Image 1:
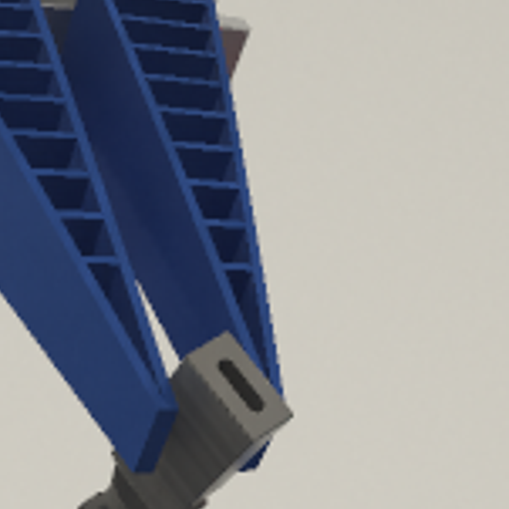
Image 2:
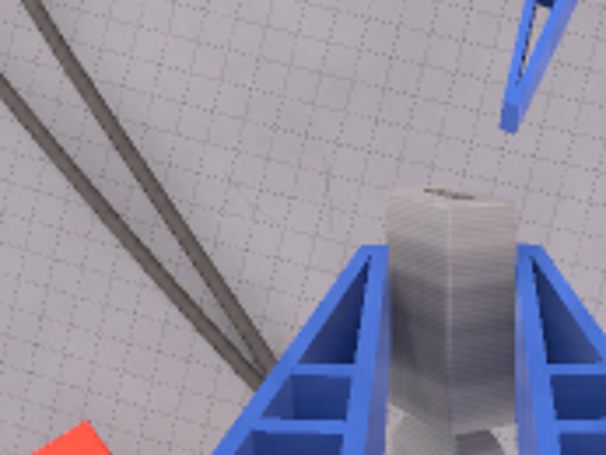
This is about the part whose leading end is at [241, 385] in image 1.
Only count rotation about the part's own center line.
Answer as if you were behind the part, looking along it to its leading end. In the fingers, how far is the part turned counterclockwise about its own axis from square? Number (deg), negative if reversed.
-30

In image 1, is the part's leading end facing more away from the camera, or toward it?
Toward

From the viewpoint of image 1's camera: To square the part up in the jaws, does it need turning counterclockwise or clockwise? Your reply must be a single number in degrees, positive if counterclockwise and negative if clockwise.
-30
